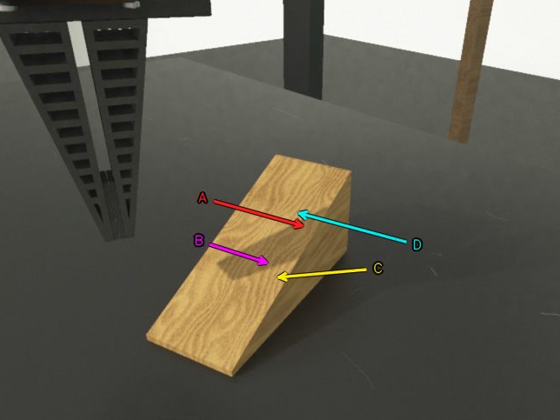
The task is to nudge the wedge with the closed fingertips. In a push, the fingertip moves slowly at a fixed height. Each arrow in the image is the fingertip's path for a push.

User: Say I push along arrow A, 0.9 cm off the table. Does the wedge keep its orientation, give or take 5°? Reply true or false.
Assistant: false
